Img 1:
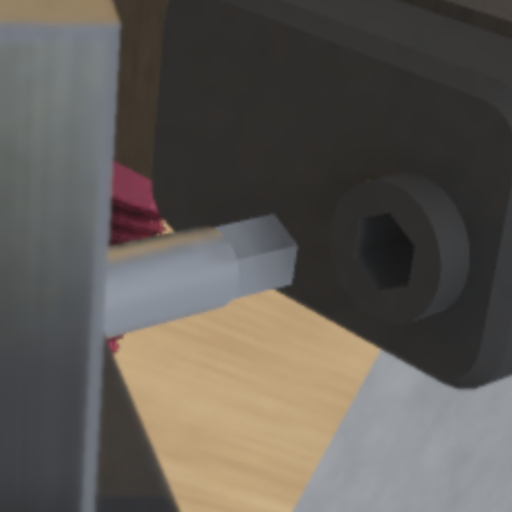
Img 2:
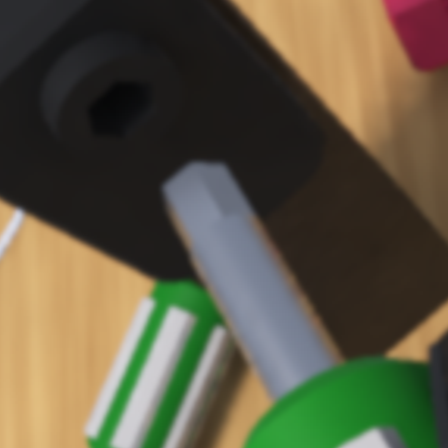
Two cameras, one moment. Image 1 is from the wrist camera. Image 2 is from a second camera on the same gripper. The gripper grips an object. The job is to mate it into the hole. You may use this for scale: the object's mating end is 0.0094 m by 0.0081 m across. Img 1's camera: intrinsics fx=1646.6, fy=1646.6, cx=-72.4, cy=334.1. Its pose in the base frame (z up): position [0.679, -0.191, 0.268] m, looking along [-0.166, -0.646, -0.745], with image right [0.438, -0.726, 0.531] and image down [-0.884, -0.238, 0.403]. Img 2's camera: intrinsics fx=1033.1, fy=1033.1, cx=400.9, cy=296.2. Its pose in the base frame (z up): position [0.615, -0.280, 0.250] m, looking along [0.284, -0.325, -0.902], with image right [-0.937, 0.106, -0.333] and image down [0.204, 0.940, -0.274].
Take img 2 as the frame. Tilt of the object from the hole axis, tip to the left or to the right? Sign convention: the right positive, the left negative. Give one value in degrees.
5

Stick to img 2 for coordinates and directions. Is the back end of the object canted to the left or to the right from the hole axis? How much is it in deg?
left, 5 degrees

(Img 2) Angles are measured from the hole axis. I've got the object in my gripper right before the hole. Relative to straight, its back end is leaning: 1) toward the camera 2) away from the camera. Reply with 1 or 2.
1

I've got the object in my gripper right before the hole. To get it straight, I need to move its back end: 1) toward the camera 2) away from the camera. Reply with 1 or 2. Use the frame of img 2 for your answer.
2

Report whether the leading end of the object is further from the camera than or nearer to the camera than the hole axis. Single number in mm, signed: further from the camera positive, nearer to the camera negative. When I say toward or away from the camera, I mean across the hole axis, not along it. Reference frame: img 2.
7

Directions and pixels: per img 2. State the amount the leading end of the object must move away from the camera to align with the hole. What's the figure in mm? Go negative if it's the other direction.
-7

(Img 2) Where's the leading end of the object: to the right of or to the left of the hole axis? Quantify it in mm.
right, 2 mm

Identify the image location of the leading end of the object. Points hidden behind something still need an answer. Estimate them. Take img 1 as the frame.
(271, 251)

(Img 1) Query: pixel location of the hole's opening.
(383, 252)

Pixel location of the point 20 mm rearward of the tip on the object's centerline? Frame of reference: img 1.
(140, 284)

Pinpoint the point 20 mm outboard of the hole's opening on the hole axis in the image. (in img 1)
(249, 293)

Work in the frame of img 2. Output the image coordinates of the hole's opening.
(122, 109)

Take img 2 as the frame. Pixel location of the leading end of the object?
(193, 184)

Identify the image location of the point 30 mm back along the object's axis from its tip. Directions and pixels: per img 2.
(300, 369)

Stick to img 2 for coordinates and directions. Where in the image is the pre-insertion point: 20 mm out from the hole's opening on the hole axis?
(200, 219)

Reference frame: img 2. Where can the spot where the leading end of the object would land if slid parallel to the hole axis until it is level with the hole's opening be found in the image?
(155, 132)

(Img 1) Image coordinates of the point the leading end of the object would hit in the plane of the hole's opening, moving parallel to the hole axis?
(337, 232)
